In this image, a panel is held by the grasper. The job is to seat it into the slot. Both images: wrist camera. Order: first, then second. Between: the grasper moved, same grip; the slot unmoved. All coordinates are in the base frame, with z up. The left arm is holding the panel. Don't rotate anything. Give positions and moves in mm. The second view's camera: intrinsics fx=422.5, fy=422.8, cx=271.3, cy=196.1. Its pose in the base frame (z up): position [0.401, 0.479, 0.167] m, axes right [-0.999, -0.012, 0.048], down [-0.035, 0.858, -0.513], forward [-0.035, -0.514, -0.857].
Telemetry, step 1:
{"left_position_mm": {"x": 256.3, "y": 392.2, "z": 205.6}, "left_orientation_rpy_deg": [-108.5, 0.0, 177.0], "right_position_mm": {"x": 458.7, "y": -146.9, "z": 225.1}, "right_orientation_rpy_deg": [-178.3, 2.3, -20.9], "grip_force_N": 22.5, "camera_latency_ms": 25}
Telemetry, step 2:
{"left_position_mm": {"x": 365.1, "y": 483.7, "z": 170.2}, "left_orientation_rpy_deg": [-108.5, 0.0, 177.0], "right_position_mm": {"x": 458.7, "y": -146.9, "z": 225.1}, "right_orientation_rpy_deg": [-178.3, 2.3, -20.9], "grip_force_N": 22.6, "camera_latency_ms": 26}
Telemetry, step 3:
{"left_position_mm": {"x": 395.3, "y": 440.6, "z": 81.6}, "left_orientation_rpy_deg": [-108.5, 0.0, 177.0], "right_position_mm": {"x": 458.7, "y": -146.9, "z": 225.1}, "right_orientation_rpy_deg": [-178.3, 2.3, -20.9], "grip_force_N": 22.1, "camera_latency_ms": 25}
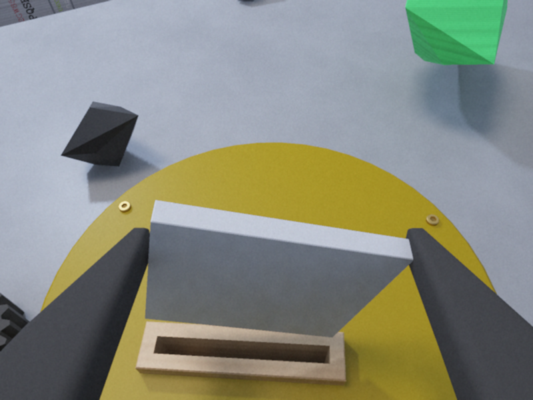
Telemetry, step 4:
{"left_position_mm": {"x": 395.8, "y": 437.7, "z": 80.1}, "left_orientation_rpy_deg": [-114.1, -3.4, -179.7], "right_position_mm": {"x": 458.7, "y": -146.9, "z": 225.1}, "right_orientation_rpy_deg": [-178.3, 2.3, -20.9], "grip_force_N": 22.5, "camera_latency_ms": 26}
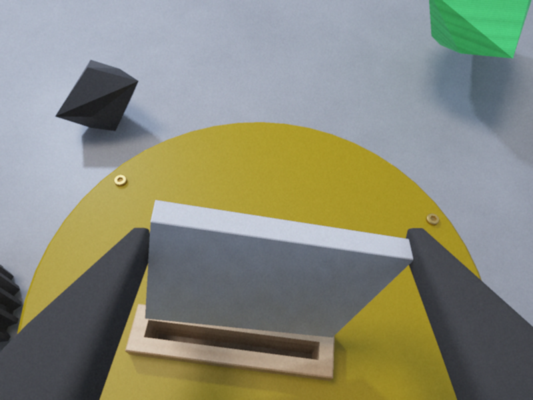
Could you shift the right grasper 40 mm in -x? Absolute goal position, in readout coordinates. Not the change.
{"x": 418.7, "y": -146.9, "z": 225.1}
